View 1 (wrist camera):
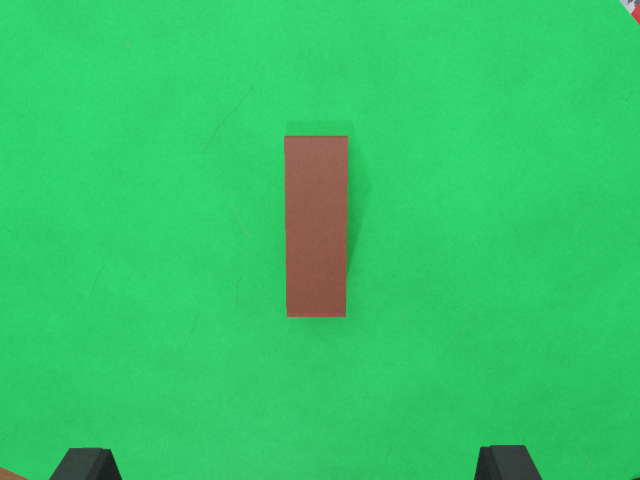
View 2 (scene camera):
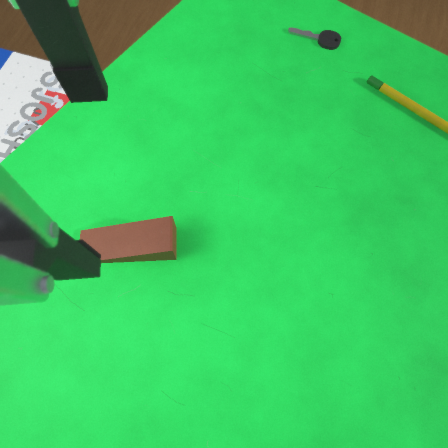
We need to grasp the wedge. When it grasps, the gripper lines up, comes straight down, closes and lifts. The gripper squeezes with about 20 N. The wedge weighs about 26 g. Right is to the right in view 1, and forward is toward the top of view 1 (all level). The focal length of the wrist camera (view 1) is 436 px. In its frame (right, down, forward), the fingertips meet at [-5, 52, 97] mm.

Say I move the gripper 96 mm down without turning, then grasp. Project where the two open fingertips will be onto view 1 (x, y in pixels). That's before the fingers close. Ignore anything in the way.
[219, 260] and [407, 256]

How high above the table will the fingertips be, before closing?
24 mm

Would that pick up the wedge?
No
